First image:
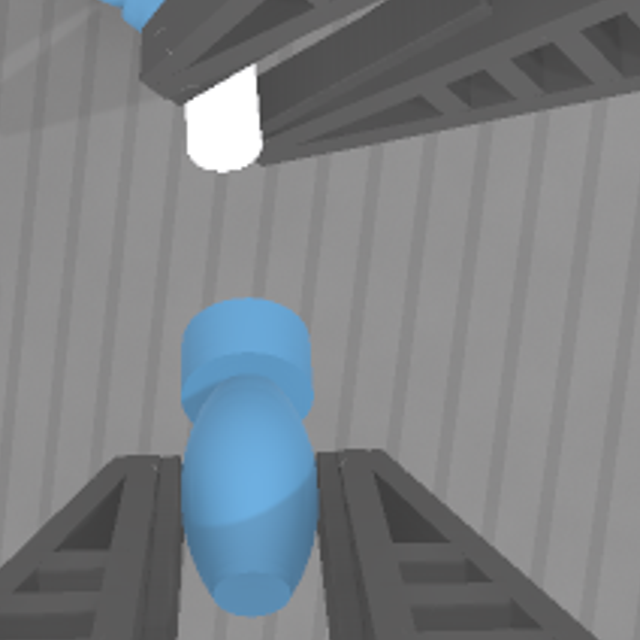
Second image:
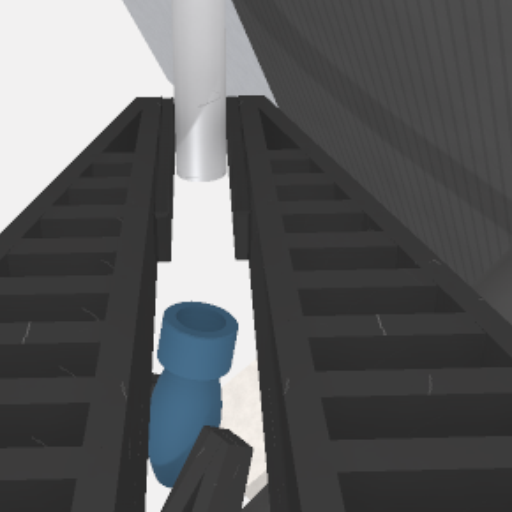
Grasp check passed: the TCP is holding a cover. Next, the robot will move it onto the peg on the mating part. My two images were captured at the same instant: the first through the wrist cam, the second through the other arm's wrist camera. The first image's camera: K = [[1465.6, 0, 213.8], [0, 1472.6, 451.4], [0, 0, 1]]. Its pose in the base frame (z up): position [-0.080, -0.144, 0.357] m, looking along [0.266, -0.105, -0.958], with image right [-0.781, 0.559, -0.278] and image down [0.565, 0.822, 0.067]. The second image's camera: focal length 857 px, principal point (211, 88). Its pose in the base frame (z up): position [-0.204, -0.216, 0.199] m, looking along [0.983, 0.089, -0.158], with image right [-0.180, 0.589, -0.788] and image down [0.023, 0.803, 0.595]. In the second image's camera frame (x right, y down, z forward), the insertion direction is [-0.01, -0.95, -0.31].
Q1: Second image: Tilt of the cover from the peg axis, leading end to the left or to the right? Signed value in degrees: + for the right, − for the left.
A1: 10.0

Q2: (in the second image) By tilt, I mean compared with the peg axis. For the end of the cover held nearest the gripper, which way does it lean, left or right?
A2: left

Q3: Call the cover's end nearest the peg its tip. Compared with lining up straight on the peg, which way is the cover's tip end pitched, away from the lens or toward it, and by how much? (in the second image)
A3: Away from the lens, 5.7°

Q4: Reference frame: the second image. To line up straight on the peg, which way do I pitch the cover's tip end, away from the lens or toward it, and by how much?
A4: Toward the lens, 5.7°

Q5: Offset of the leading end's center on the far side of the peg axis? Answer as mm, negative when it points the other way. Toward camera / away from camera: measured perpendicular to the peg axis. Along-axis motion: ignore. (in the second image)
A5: -2
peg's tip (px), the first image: (224, 146)
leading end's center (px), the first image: (245, 342)
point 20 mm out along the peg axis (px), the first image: (234, 283)
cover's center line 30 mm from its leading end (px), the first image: (251, 565)
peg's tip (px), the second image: (201, 171)
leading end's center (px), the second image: (201, 318)
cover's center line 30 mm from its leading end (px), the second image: (176, 460)
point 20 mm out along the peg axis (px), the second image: (203, 272)
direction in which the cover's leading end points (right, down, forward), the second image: [0.16, -0.96, -0.21]
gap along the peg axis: 29 mm
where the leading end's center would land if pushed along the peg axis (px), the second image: (198, 175)
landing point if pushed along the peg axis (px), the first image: (231, 138)

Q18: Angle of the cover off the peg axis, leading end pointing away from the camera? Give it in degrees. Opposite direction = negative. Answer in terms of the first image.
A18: 11.3

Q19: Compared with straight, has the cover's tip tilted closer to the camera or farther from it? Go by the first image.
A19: Farther from the camera.
